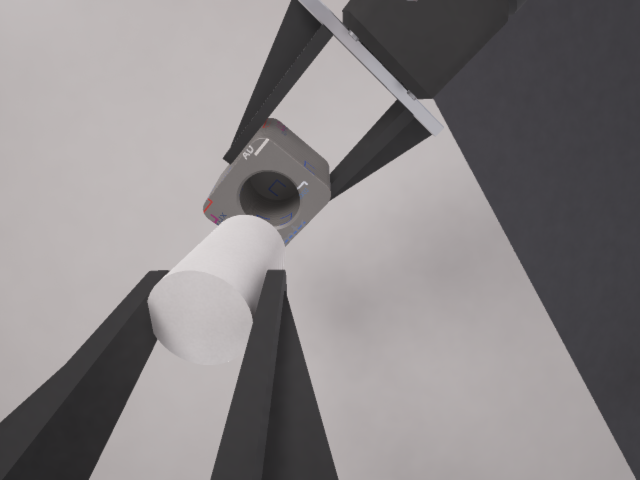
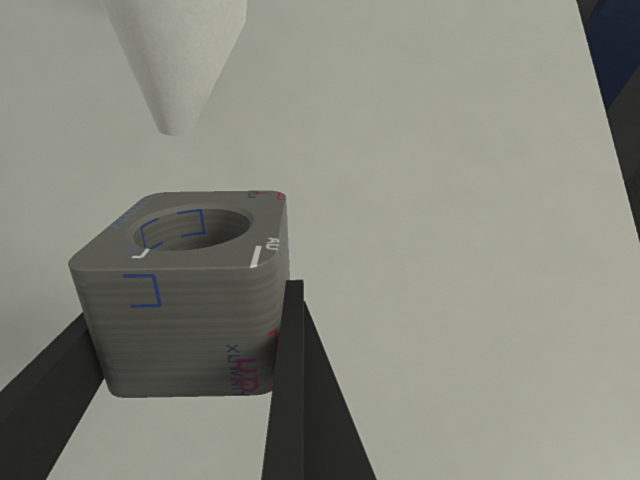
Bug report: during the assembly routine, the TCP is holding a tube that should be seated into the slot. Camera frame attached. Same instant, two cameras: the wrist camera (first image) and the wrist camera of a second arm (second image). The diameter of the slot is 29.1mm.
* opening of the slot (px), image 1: (269, 201)
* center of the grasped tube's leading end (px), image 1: (264, 228)
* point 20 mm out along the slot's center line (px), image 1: (264, 221)
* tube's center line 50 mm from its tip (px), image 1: (226, 281)
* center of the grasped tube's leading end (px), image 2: (174, 131)
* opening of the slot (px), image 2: (192, 223)
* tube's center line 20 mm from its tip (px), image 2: (175, 38)
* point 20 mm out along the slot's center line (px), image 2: (180, 145)
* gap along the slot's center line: 23 mm
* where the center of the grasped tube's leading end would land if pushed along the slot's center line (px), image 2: (188, 221)
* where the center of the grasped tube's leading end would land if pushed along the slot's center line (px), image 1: (269, 205)
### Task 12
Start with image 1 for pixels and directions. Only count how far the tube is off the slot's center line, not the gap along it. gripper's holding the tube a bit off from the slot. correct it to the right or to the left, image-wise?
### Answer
to the left
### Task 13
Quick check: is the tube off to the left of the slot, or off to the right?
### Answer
It's off to the right.
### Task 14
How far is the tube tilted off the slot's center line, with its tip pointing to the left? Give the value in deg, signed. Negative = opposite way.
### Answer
-8
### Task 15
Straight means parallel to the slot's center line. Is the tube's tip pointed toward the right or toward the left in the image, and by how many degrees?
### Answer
Toward the right, 8°
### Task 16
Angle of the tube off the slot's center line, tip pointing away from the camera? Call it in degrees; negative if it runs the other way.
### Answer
8
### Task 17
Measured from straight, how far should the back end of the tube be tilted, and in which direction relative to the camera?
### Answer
8°, away from the camera
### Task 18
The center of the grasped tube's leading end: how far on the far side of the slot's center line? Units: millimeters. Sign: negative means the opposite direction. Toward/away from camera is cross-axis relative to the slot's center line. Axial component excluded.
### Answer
2
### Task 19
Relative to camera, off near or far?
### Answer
Far
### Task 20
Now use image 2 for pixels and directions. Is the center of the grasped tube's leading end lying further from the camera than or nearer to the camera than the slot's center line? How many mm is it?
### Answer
further, 2 mm
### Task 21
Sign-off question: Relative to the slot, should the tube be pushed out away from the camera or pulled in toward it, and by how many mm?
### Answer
In toward the camera, 2 mm
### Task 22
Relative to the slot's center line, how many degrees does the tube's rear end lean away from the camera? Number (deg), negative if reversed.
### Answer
-7
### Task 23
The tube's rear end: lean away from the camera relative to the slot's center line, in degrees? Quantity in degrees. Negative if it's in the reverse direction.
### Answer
-7
